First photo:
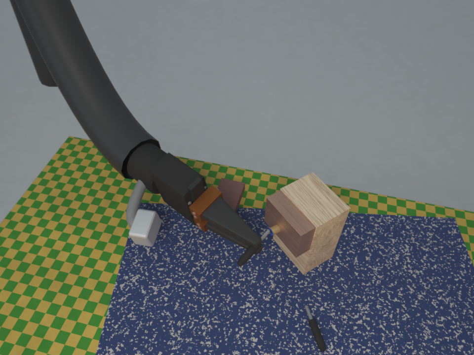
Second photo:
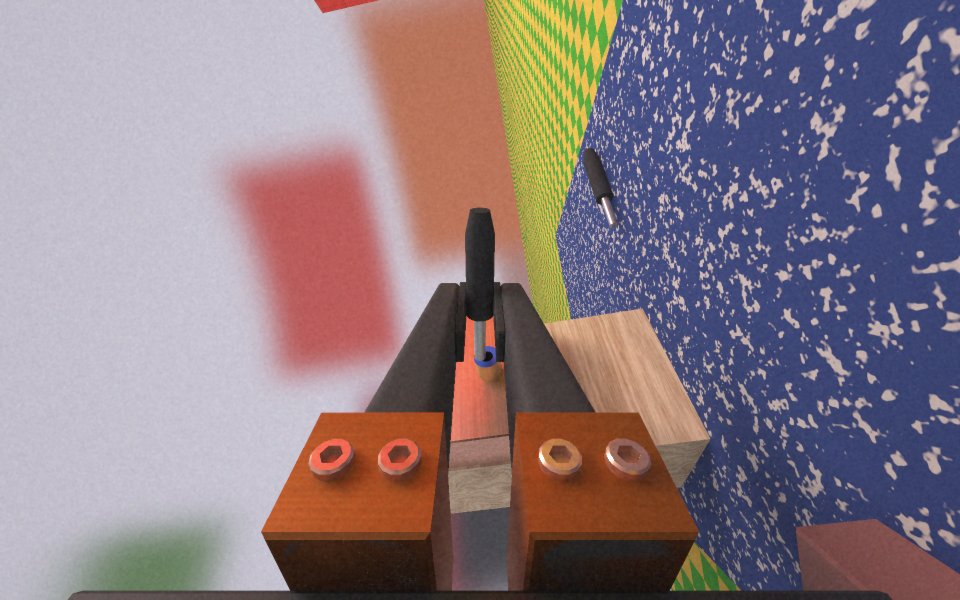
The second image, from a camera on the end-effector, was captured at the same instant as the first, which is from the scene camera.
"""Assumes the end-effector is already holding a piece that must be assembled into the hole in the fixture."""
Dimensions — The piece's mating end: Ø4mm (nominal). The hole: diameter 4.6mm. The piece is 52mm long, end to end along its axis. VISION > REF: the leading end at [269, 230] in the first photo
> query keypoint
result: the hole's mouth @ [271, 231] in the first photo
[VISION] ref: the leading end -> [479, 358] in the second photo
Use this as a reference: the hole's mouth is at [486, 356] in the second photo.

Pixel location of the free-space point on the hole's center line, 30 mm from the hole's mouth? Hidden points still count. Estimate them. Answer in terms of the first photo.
[249, 244]
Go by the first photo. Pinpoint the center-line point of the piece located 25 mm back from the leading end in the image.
[255, 246]
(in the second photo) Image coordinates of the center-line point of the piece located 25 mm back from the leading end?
[479, 295]
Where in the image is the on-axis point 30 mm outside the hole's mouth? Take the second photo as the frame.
[470, 296]
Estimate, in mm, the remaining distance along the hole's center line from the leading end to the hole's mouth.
1.6 mm
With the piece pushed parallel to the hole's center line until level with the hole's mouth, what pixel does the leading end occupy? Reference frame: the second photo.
[480, 361]
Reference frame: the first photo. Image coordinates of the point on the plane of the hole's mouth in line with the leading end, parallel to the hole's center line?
[270, 229]
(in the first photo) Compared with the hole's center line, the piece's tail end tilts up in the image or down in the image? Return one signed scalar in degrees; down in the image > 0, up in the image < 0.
18
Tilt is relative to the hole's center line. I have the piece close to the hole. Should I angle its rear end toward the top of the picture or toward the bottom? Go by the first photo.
Top
